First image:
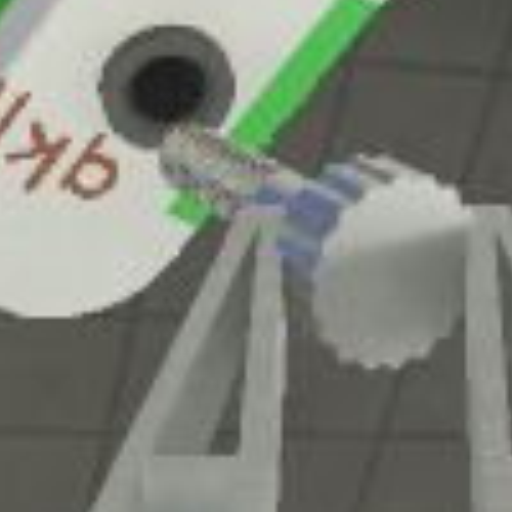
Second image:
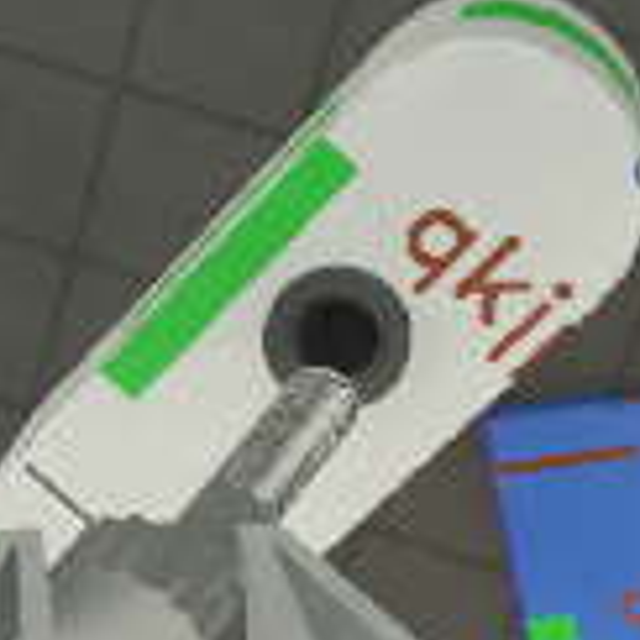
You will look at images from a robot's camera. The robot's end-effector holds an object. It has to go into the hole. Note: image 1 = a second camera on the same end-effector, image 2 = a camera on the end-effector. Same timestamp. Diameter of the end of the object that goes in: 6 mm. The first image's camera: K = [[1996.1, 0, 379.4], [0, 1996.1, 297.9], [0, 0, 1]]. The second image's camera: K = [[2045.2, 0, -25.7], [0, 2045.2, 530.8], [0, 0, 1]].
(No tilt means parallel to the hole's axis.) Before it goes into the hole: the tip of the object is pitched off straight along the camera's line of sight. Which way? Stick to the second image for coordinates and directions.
Toward the lens

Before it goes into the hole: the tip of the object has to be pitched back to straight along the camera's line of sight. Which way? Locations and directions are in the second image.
Away from the lens

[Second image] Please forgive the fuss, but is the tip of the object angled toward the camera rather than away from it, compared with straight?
Yes

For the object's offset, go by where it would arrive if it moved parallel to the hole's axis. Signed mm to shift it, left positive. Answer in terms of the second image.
1 mm

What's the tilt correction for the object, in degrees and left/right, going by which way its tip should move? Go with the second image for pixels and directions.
13.3° left
